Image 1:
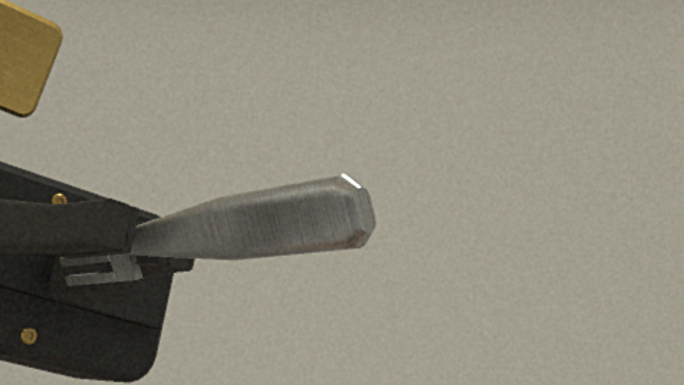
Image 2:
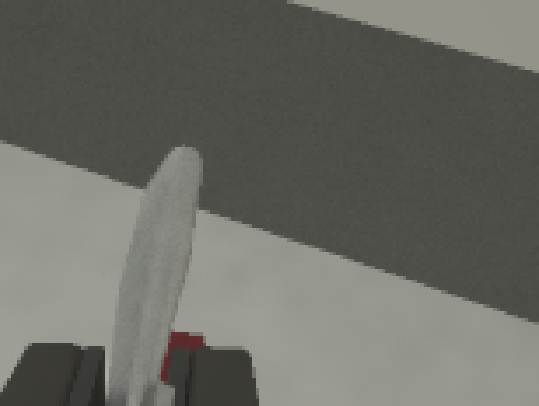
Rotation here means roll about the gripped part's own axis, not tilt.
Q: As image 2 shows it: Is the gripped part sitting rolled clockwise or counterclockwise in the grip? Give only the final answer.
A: clockwise

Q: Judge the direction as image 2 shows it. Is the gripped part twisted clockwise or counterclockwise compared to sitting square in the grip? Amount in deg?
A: 32° clockwise

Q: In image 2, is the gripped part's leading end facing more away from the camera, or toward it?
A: away
